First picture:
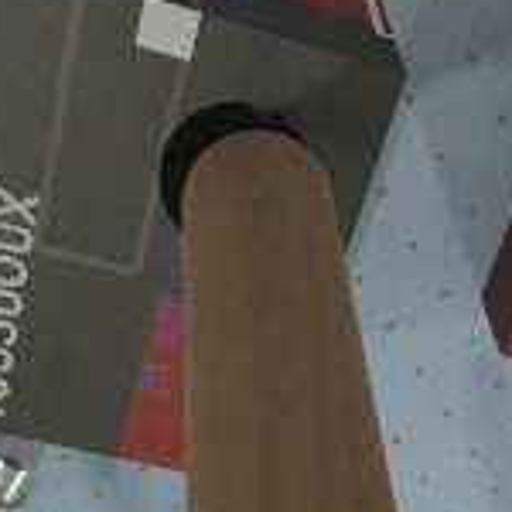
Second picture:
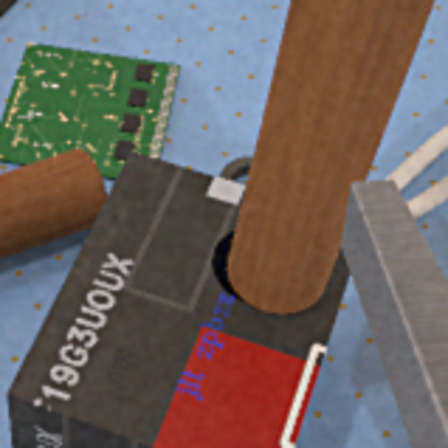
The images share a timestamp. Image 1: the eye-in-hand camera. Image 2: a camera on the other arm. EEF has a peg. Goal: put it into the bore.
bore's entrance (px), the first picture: (236, 182)
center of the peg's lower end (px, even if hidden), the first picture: (257, 201)
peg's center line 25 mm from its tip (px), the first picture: (264, 266)
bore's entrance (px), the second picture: (262, 264)
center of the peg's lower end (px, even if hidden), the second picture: (276, 274)
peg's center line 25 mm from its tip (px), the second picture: (292, 220)
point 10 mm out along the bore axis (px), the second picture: (267, 243)
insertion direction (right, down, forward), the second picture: [-0.01, 0.57, 0.82]
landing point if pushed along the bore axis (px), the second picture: (275, 275)
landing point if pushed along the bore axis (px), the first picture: (257, 200)

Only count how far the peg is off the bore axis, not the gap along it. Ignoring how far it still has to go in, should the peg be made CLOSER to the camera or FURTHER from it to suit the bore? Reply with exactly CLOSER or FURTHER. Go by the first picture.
CLOSER

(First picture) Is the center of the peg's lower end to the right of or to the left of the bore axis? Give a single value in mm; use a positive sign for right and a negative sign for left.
3.6

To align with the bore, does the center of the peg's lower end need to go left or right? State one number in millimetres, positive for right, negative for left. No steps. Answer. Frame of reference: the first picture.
-3.6

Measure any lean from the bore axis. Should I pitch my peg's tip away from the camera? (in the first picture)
Yes.

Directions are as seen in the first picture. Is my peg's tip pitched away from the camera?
No.

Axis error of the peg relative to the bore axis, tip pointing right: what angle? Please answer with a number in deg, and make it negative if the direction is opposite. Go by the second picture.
-1

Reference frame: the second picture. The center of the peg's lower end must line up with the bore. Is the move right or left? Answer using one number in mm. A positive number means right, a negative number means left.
-4.3
